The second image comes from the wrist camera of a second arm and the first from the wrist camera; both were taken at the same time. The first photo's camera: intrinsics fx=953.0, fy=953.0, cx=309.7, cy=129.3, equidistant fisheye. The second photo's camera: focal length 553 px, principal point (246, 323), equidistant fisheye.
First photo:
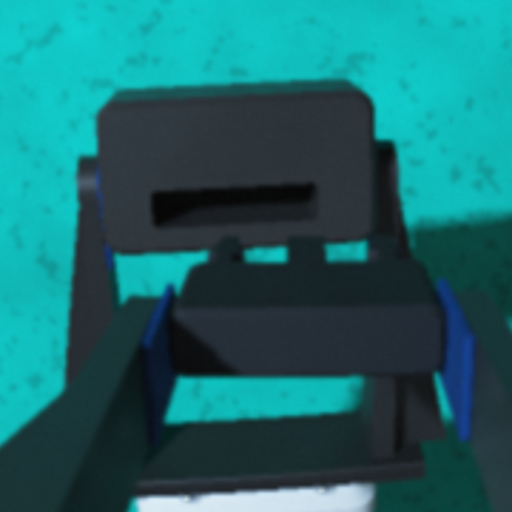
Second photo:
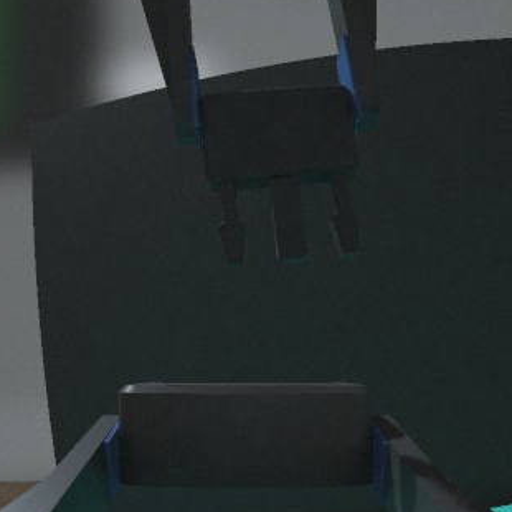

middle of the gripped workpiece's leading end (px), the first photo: (306, 255)
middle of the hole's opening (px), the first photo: (234, 205)
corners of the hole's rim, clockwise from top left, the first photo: (149, 191), (317, 182), (319, 220), (152, 229)
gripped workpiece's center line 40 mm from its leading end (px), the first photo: (307, 338)
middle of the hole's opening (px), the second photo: (241, 385)
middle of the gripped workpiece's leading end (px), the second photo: (292, 260)
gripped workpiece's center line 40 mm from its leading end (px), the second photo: (274, 105)
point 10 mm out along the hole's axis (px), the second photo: (241, 341)
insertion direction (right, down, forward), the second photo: [0.00, 1.00, -0.09]
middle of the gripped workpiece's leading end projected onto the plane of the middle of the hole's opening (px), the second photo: (293, 385)
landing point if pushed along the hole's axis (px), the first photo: (293, 214)
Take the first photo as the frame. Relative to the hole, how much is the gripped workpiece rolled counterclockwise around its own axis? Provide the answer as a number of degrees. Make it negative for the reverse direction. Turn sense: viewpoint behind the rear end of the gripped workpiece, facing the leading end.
-1.3
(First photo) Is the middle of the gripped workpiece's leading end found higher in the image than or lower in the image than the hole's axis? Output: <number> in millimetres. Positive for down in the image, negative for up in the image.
2.0
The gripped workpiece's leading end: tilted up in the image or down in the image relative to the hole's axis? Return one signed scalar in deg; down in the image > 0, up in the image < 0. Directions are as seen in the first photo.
1.0
